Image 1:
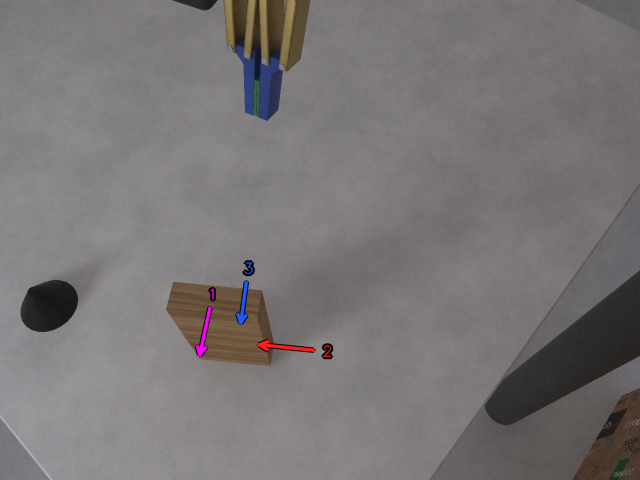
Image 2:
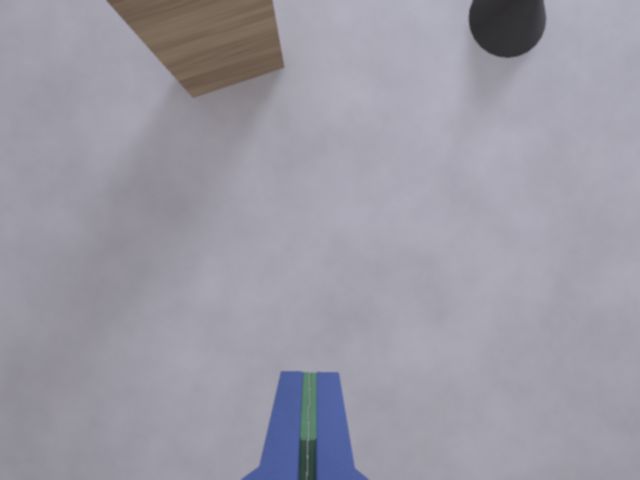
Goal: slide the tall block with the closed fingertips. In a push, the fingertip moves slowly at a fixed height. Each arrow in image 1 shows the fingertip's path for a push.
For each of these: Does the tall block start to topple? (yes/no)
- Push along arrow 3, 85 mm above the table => yes
